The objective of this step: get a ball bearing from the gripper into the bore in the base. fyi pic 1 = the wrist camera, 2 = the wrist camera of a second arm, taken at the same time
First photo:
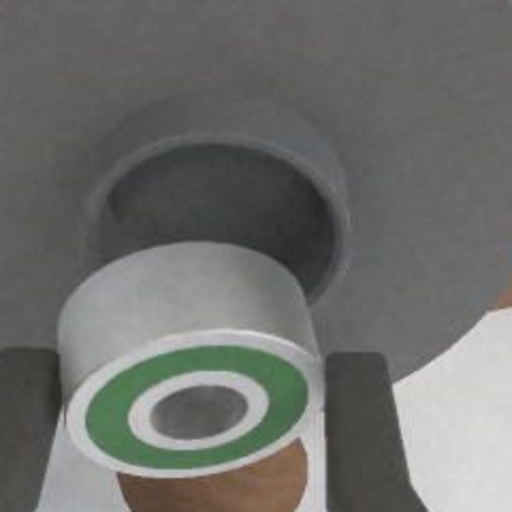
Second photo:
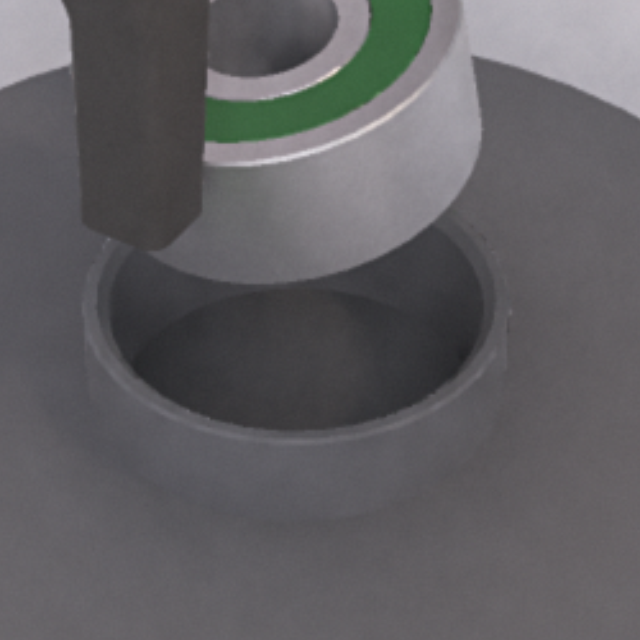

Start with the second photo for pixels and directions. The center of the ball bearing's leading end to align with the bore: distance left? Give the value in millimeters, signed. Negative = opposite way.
-0.3

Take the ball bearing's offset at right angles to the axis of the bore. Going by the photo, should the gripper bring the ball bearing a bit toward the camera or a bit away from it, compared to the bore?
A bit toward the camera, 6.1 mm.

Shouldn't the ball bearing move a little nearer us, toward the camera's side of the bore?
Yes

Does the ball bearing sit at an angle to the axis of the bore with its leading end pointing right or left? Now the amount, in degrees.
right, 10°
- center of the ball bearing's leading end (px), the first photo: (184, 329)
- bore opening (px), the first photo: (216, 250)
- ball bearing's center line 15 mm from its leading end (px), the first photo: (198, 407)
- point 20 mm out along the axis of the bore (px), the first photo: (215, 338)
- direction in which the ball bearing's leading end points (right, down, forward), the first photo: [-0.19, -0.83, 0.53]
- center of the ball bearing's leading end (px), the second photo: (291, 147)
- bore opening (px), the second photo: (295, 293)
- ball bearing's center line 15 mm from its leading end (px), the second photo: (266, 36)
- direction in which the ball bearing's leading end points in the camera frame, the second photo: [0.18, 0.67, 0.72]
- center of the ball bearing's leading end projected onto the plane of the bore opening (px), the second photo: (292, 256)
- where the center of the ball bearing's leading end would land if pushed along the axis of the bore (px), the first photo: (187, 265)

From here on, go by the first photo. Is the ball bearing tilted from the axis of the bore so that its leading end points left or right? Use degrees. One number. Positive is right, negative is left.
-9
